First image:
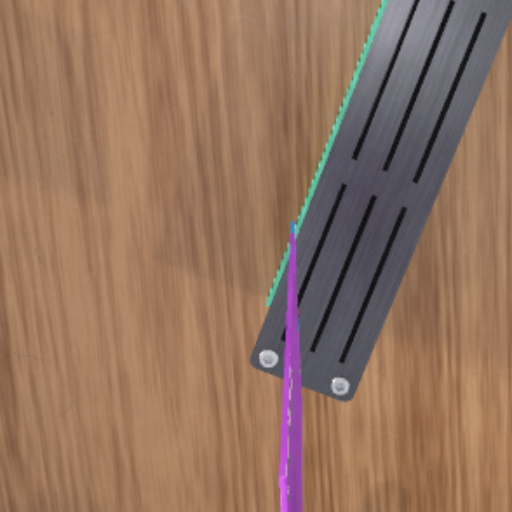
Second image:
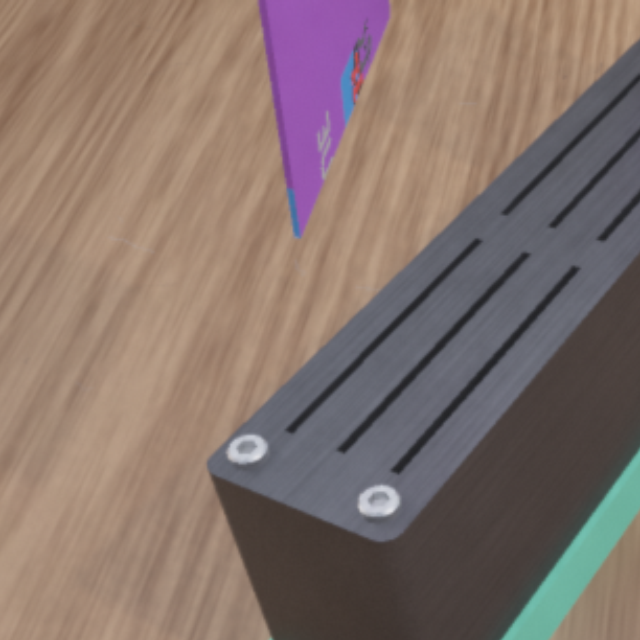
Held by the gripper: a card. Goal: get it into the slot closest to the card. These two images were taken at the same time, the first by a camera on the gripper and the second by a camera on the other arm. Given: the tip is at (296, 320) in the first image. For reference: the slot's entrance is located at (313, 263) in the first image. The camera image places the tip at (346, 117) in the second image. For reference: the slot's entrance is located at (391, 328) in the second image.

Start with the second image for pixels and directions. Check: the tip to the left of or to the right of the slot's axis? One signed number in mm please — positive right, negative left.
-0.1

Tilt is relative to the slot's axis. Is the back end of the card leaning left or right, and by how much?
Right, 5.0°

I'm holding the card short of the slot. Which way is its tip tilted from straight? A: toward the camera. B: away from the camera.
B

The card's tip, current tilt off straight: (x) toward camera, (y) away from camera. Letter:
y

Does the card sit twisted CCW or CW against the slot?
It sits twisted 22.2° CCW.

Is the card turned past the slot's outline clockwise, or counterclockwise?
counterclockwise
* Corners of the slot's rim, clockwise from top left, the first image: (341, 184), (346, 186), (285, 339), (280, 337)
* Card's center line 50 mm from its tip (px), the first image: (294, 460)
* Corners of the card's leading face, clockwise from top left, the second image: (382, 21), (388, 22), (303, 232), (297, 231)
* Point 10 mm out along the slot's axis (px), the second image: (380, 279)
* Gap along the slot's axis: 38.2 mm
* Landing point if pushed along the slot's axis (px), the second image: (390, 329)
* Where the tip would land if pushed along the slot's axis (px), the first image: (312, 264)

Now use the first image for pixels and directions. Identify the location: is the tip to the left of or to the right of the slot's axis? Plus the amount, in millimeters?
0.0 mm
